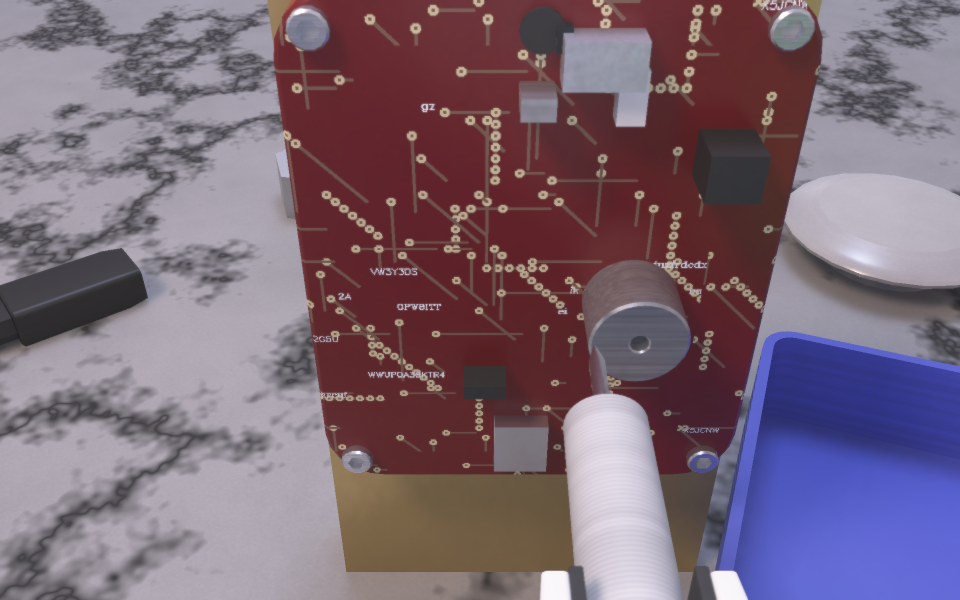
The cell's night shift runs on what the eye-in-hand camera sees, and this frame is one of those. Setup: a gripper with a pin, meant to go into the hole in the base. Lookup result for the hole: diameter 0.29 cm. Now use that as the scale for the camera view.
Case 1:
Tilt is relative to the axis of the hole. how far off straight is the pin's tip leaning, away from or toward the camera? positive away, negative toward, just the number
+2°

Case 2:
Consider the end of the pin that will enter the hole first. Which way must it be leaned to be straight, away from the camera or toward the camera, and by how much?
Toward the camera, 2°

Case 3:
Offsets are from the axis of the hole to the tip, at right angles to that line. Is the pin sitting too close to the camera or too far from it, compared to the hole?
Too close

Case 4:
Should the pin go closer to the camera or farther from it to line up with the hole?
Farther

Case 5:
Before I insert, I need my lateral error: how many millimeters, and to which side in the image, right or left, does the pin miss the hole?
6.5 mm, left

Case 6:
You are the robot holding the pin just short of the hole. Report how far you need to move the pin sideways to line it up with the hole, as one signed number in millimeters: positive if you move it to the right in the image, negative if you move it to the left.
+6.5 mm

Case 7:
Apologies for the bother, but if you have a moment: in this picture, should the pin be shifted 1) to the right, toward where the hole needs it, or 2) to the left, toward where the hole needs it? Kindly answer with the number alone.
1
